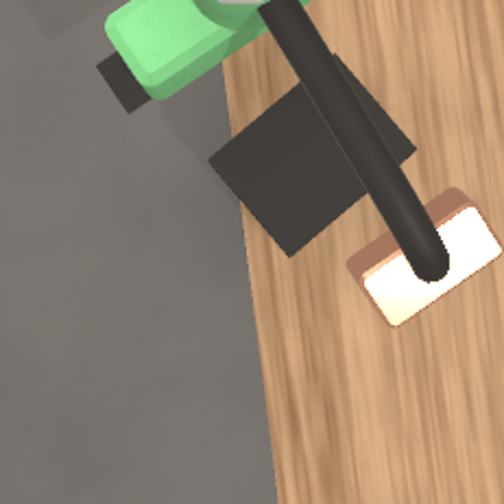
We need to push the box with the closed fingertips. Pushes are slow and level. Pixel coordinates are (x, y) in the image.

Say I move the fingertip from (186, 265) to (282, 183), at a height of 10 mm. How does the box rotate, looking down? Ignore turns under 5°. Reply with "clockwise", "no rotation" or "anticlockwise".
no rotation
